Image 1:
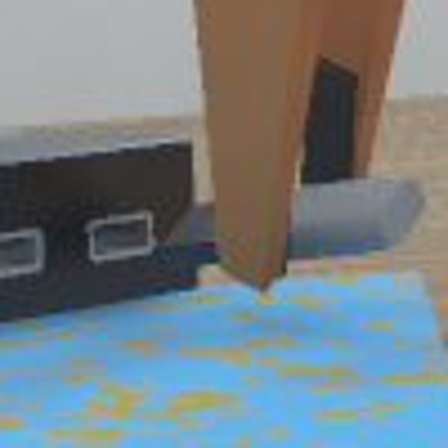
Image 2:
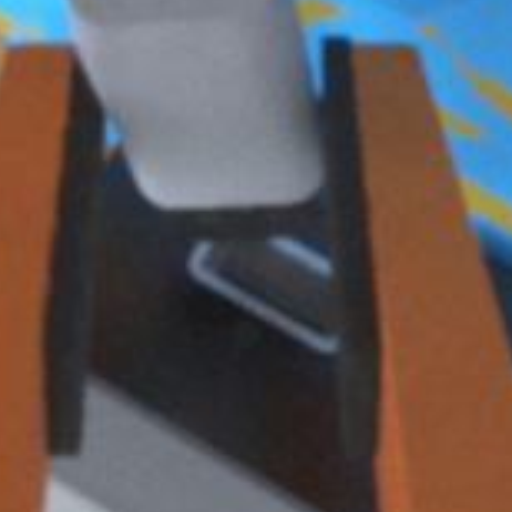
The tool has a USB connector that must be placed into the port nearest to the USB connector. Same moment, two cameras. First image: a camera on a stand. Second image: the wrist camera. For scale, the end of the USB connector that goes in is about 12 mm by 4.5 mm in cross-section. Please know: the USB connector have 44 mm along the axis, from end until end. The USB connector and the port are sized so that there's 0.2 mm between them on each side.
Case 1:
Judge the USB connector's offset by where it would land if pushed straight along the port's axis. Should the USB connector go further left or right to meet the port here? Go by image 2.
right
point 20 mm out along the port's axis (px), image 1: (207, 239)
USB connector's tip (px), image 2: (251, 213)
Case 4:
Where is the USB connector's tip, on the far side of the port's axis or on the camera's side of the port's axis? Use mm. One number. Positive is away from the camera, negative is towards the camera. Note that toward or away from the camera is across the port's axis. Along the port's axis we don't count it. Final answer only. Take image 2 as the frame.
1.1
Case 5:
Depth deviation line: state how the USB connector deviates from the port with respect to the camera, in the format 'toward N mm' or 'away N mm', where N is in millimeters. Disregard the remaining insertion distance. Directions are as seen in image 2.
away 1.1 mm
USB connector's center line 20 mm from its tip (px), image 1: (279, 225)
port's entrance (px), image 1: (121, 236)
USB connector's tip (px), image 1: (181, 236)
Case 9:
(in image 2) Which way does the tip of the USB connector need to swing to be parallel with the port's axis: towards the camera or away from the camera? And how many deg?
2.2° towards
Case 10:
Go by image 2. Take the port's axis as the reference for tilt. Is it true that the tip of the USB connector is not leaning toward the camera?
Yes
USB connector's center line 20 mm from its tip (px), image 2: (219, 118)
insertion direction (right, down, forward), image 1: [-0.76, 0.09, 0.64]
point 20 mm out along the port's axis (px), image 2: (291, 191)
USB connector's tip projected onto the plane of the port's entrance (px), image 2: (246, 259)
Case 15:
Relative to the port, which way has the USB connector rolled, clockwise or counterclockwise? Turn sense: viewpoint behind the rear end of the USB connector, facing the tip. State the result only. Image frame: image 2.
counterclockwise
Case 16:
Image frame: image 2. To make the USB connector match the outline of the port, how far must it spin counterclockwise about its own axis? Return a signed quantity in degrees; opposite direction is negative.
-29.4
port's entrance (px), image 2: (277, 278)
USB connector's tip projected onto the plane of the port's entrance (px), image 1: (134, 235)
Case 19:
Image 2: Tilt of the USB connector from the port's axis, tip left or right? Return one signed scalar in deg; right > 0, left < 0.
8.5
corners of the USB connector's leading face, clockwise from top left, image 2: (175, 188), (326, 181), (328, 238), (175, 245)
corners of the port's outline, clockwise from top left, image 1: (92, 226), (148, 217), (149, 247), (93, 256)
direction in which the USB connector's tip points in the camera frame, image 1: [-0.83, 0.17, 0.53]
